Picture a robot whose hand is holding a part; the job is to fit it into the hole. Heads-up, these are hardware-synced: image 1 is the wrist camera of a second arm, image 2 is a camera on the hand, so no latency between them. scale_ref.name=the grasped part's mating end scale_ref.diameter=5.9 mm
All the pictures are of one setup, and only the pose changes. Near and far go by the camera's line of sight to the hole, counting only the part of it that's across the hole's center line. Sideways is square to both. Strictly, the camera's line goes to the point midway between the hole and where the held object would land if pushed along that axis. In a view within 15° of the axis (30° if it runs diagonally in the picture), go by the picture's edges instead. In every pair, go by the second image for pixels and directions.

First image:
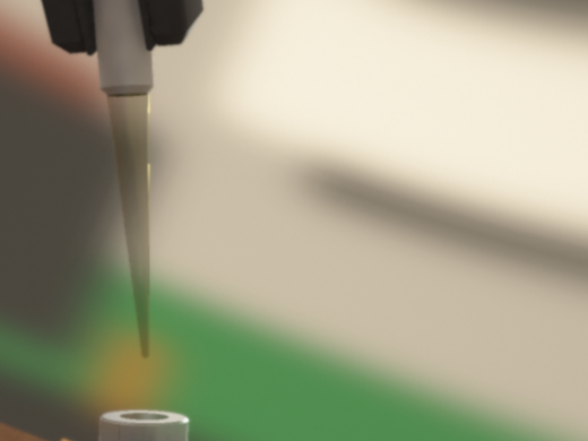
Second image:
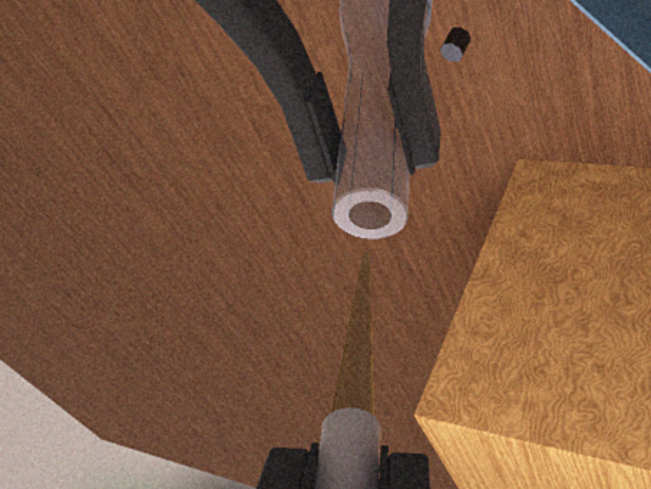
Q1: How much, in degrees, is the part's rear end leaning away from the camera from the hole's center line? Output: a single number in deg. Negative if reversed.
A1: -17

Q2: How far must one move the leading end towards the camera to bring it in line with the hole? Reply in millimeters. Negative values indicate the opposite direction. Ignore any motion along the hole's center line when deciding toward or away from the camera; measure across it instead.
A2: -0.7

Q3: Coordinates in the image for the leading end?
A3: [366, 254]

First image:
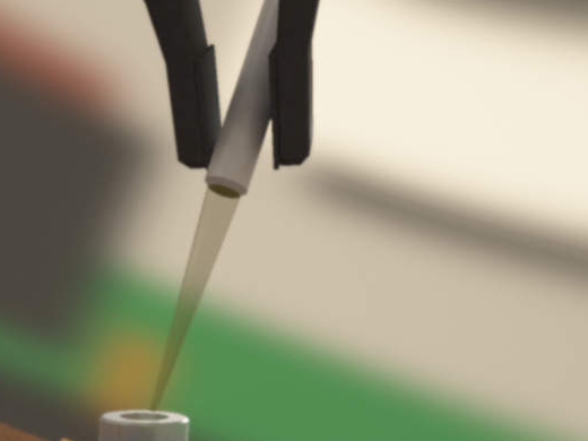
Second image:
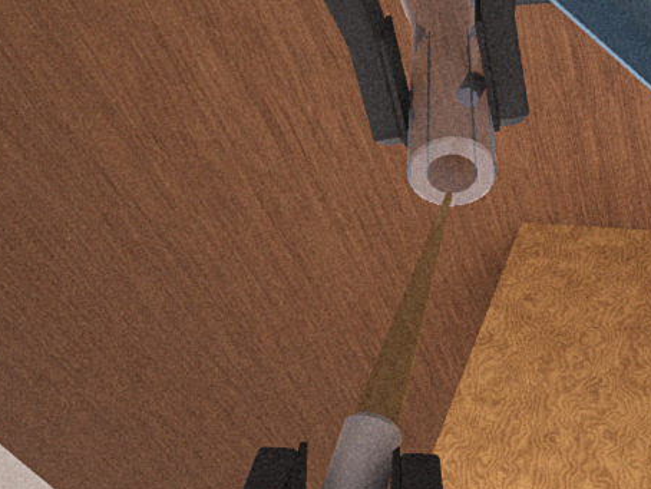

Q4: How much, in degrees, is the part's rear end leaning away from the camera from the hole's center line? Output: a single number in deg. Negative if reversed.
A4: 8

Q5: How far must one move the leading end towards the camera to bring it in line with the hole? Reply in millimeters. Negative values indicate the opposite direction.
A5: 4.0

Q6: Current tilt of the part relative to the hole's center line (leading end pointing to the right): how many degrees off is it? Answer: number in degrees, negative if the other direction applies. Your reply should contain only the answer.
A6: 15

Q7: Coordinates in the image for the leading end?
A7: [449, 194]

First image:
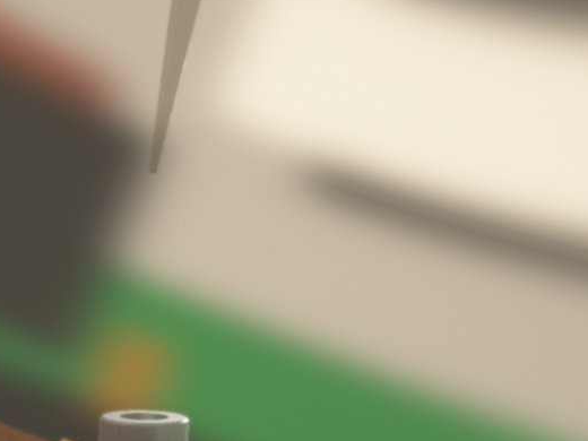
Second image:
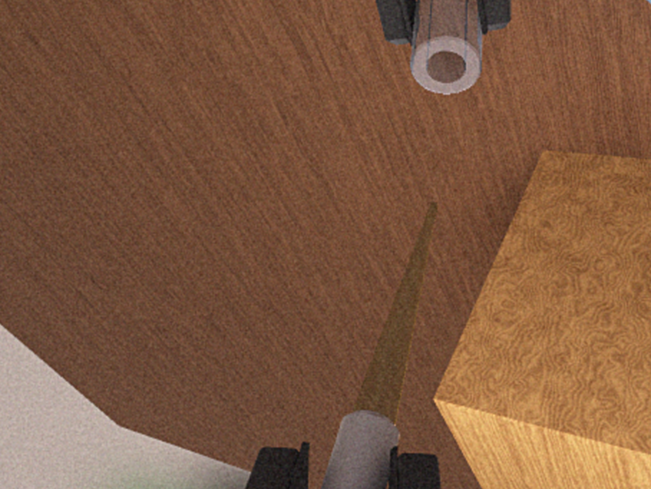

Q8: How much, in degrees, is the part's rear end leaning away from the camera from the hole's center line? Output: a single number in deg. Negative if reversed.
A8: 0

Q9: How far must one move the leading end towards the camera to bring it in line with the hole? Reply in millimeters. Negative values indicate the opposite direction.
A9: -2.6

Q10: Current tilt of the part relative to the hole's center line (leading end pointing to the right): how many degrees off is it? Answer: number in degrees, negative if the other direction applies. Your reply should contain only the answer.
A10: 9

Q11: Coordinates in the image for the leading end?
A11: [434, 204]

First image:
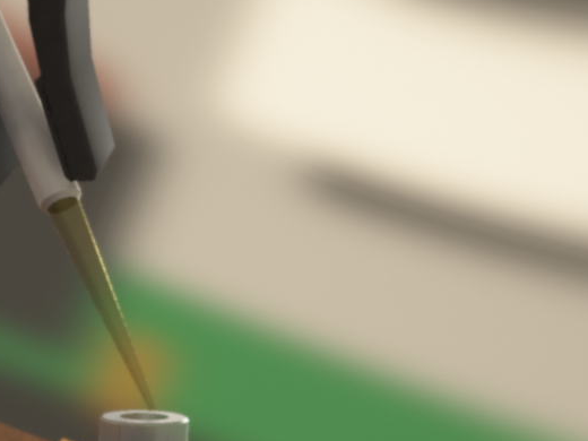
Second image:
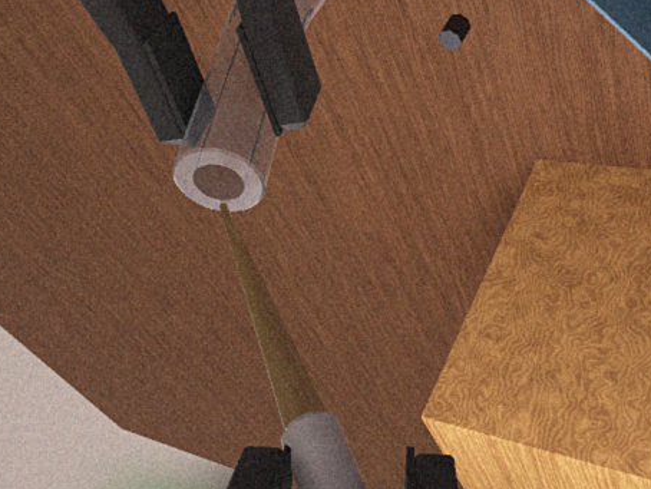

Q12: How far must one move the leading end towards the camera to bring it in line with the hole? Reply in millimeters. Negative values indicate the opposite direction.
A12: 4.5

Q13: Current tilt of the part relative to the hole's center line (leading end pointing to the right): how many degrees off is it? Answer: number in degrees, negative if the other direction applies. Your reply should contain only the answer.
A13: -27

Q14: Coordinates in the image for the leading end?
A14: [222, 205]
